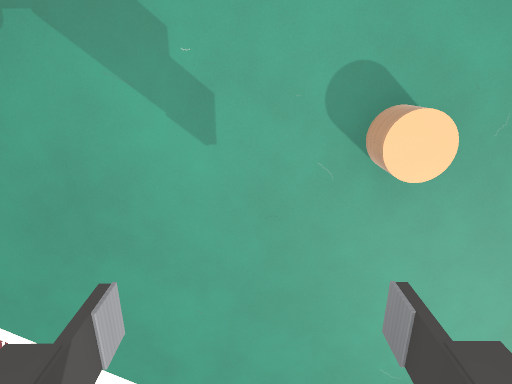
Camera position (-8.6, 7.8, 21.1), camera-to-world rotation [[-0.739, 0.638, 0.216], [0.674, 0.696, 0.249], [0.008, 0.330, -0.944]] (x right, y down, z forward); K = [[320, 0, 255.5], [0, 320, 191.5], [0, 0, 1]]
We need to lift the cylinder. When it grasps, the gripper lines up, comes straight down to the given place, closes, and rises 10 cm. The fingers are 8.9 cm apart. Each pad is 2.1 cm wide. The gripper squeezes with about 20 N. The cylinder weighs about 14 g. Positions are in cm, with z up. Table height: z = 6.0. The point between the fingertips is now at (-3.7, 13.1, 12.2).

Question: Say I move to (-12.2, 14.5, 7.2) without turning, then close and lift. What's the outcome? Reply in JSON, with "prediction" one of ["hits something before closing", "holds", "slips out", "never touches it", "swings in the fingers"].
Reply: {"prediction": "holds"}

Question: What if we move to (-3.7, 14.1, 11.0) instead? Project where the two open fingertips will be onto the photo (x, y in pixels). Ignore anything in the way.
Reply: (155, 302) and (388, 301)

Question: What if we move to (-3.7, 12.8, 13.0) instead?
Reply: (103, 317) and (388, 316)

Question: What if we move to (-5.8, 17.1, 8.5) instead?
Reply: (249, 281) and (440, 280)

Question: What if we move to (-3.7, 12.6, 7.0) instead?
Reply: (155, 229) and (337, 228)

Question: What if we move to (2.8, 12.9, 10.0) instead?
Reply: (43, 353) and (243, 352)
